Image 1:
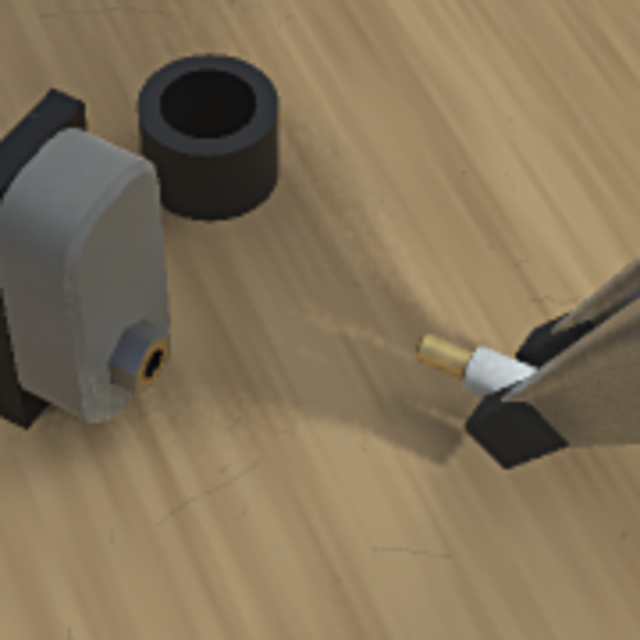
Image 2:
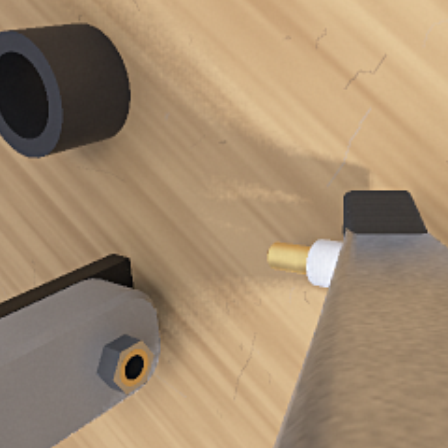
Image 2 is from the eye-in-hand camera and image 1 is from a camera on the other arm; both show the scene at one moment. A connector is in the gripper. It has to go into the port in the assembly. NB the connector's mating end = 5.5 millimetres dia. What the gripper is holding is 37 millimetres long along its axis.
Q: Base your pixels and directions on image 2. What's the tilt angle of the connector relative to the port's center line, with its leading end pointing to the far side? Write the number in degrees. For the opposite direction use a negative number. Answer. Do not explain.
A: +1

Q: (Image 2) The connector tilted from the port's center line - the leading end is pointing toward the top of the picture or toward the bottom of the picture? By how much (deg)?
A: Down, 3 deg

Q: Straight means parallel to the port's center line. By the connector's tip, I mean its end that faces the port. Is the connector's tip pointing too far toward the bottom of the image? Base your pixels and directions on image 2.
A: Yes

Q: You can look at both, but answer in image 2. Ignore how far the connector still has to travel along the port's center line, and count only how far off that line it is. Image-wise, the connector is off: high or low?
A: High

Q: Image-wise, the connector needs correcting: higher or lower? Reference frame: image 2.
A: Lower

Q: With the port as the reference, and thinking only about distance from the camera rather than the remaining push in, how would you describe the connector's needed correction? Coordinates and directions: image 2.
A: Further from the camera

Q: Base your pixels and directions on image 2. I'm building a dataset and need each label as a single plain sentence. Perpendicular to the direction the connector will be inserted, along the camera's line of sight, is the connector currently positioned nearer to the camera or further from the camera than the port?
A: It is positioned nearer to the camera.

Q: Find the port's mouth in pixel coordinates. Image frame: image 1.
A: (153, 363)

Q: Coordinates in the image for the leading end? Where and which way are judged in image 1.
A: (419, 345)

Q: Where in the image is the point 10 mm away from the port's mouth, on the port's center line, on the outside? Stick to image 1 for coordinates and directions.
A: (199, 386)

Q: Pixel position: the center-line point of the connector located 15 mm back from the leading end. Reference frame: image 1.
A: (491, 375)

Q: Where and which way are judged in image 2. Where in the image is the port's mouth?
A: (134, 367)

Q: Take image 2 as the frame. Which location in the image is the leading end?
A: (272, 255)

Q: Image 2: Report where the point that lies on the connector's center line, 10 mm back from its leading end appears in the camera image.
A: (314, 261)

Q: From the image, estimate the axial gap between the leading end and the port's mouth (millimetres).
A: 37.6 mm

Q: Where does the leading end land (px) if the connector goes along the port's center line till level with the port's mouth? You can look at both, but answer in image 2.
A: (139, 224)

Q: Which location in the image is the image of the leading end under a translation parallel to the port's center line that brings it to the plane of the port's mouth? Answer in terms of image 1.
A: (251, 266)
